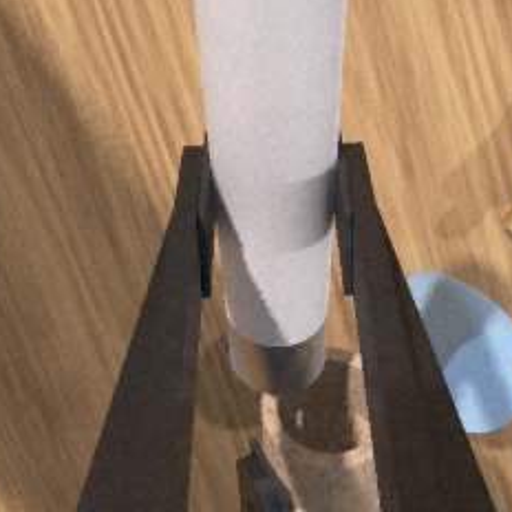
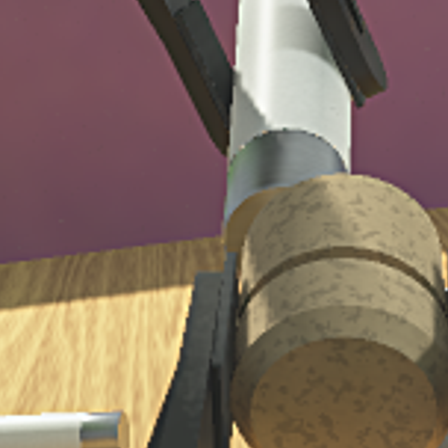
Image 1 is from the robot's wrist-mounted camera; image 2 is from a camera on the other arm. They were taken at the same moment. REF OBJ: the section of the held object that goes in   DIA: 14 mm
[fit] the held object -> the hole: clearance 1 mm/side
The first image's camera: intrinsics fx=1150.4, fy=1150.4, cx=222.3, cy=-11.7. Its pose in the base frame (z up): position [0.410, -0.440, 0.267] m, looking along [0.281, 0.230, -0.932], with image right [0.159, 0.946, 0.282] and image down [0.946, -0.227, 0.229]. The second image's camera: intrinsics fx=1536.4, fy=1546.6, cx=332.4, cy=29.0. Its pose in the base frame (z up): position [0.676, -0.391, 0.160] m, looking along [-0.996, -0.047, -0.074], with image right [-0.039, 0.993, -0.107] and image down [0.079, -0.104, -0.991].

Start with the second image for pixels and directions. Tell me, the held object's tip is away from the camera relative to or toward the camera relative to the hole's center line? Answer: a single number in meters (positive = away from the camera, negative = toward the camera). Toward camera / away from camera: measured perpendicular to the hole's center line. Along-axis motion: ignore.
+0.005
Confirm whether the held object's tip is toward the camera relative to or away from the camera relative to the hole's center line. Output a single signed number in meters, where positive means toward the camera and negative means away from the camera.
-0.005
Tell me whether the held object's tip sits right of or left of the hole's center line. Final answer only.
Left
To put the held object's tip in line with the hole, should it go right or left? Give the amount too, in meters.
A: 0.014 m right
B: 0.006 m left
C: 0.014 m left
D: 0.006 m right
D
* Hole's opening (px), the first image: (329, 404)
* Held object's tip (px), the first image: (277, 355)
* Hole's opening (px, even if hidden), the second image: (342, 260)
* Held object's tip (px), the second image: (284, 238)
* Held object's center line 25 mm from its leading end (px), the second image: (290, 126)
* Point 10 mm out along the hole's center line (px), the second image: (341, 207)
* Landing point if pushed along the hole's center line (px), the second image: (282, 295)
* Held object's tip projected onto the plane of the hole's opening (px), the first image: (279, 398)
